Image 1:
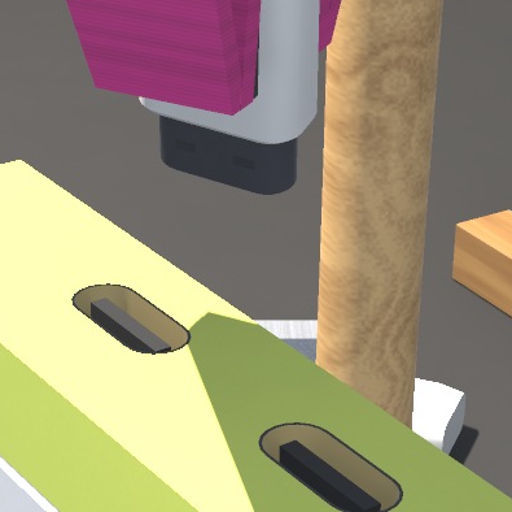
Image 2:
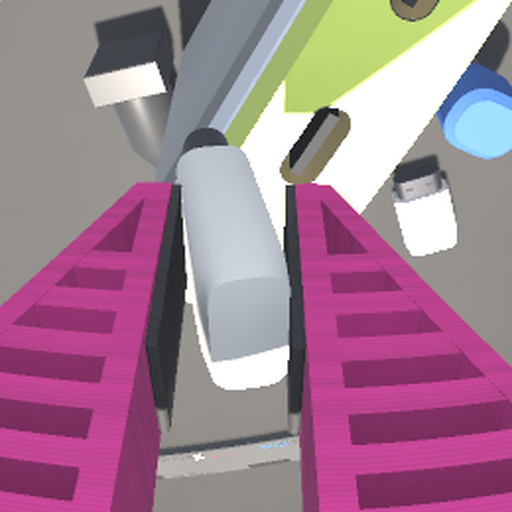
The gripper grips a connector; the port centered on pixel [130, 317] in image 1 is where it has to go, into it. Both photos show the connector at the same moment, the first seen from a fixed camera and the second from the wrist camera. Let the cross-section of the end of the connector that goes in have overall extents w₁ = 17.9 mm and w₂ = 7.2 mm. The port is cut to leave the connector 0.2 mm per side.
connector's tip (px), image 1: [228, 167]
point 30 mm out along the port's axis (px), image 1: [130, 80]
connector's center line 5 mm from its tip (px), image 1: [227, 133]
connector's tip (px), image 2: [206, 174]
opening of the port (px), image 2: [315, 147]
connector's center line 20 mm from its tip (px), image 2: [225, 247]
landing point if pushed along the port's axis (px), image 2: [211, 132]
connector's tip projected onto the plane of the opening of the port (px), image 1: [226, 261]

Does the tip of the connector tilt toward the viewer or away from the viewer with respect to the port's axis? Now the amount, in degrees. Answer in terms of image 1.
11.8° away

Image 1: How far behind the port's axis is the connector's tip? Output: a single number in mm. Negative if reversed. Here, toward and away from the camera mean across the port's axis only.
14.9

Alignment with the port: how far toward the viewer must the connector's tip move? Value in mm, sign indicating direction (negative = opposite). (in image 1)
14.9

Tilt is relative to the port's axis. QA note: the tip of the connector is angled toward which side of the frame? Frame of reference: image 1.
Right

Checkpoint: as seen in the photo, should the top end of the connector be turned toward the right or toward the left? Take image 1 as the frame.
right

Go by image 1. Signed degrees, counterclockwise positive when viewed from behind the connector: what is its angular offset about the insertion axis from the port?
+28.3

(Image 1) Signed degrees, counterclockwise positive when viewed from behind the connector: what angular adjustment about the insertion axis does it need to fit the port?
-28.3
